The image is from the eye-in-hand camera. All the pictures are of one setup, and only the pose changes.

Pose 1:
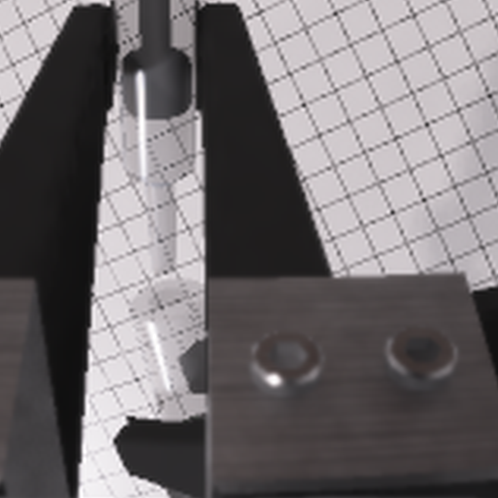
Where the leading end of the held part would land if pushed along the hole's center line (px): (166, 279)
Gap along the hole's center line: 2.3 mm

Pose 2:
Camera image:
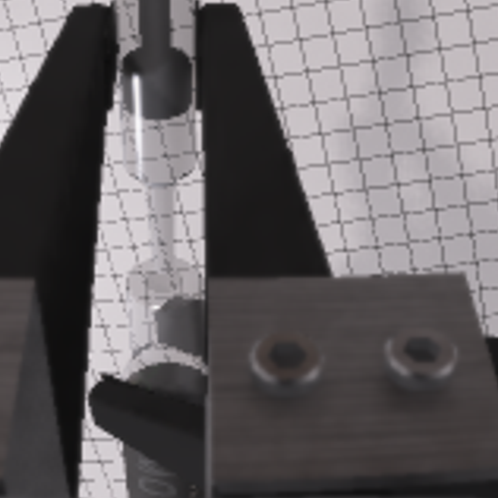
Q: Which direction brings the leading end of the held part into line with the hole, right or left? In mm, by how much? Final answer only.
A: 0.0 mm
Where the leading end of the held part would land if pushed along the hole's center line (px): (164, 280)
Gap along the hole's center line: 2.9 mm

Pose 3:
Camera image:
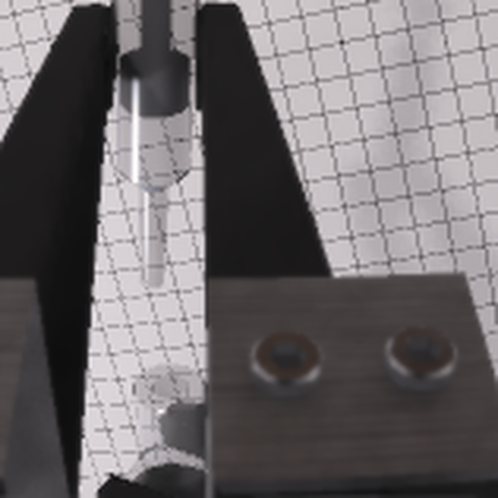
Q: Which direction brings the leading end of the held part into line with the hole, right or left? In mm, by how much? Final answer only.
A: 2.1 mm right
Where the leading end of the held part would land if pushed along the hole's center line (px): (156, 389)
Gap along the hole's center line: 22.2 mm

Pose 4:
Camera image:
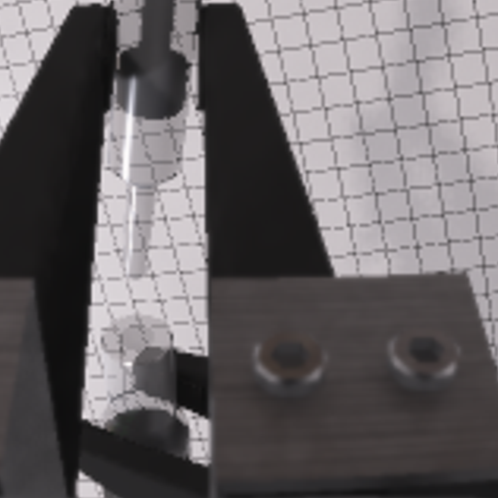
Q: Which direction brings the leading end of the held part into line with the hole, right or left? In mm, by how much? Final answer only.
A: 0.1 mm left
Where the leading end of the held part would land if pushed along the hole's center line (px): (139, 353)
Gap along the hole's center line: 17.9 mm

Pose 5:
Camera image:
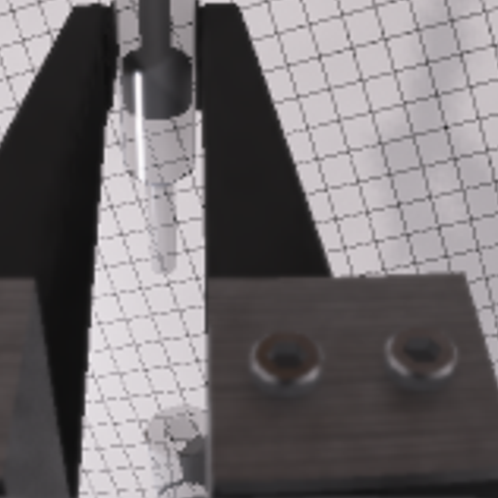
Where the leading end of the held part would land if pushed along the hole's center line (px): (180, 396)
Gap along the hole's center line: 27.9 mm

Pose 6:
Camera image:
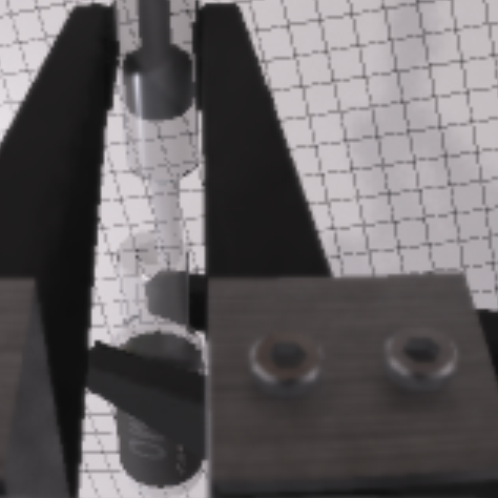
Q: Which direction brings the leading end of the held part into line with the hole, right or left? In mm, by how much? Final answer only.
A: 2.7 mm left
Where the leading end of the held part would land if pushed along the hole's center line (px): (170, 291)
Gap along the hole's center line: 7.0 mm

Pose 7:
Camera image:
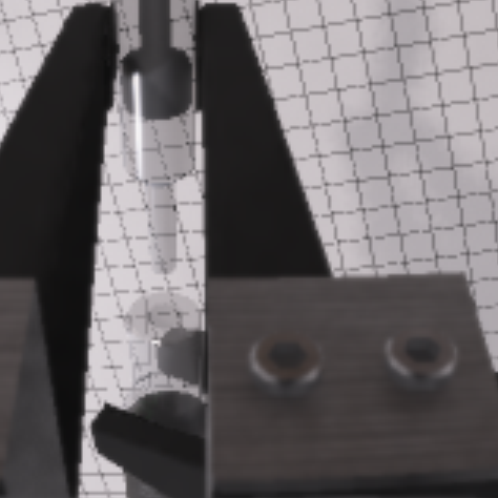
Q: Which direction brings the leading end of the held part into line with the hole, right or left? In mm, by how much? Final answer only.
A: 0.0 mm
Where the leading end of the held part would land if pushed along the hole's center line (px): (164, 315)
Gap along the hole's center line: 10.6 mm
